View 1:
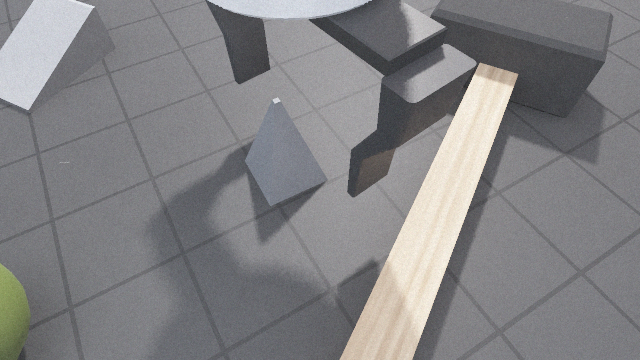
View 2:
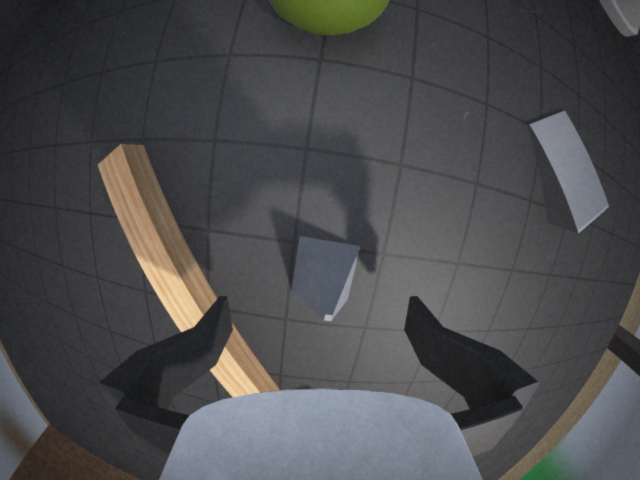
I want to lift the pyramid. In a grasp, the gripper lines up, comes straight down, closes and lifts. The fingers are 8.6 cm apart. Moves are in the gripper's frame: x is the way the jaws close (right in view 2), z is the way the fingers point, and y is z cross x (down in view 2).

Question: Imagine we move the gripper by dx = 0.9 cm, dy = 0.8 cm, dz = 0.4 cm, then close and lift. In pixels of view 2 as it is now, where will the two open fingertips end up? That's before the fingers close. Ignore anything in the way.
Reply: [250, 324] and [418, 322]

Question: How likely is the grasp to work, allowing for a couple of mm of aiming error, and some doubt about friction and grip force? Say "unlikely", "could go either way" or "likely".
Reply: unlikely

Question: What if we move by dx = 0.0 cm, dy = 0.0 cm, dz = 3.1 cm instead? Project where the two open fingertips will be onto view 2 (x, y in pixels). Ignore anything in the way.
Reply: [245, 286] and [391, 287]

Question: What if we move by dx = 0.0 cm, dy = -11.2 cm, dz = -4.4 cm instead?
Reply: [165, 23] and [475, 26]
